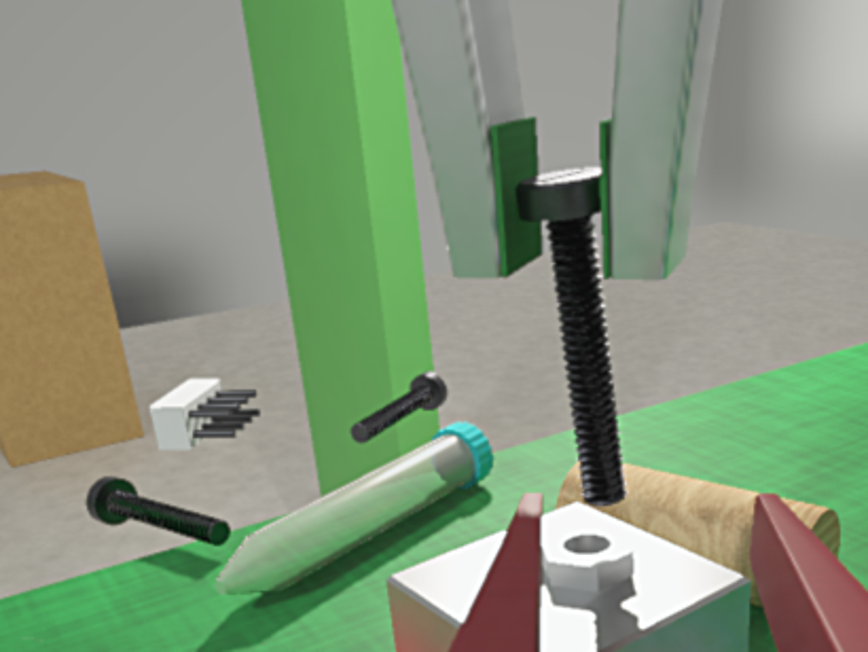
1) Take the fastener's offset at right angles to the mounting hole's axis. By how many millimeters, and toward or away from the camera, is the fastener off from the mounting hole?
3.2 mm away from the camera.
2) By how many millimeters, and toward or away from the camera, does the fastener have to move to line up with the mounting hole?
3.2 mm toward the camera.
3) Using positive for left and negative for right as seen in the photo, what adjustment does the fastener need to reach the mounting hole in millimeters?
+3.4 mm
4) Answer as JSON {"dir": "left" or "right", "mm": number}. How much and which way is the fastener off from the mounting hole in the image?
{"dir": "right", "mm": 3.4}
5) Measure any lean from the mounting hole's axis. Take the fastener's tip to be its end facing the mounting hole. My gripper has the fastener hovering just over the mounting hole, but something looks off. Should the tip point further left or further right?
Further left.
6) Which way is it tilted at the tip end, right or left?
right
